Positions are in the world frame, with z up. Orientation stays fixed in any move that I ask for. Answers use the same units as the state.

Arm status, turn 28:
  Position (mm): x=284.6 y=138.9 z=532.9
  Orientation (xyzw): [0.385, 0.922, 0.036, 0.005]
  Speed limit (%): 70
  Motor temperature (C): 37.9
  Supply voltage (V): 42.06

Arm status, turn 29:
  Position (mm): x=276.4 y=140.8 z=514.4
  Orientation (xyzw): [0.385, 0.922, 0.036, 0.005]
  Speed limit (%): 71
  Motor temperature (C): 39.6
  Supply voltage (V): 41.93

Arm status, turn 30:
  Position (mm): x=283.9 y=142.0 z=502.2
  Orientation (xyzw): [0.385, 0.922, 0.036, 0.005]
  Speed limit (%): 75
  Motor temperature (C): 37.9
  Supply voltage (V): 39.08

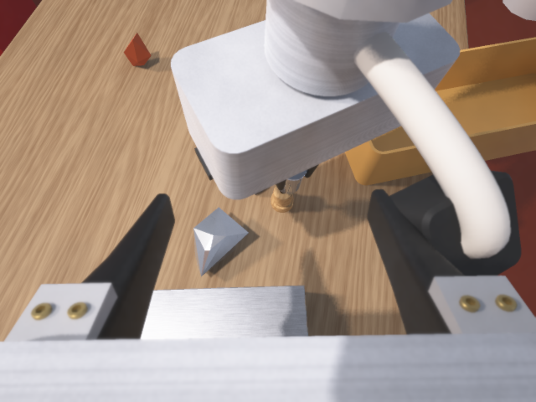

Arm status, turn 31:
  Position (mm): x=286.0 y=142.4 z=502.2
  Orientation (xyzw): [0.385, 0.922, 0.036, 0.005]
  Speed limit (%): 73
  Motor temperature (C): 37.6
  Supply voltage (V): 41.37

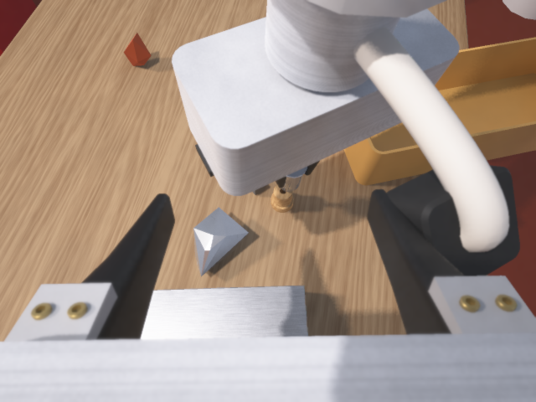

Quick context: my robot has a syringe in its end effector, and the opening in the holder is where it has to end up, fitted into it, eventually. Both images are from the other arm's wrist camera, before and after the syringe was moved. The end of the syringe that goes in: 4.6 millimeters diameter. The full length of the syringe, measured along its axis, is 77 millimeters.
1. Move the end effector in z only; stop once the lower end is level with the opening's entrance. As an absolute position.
x=286.0 y=142.4 z=499.8

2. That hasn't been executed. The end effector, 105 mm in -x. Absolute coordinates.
x=181.0 y=142.4 z=502.2
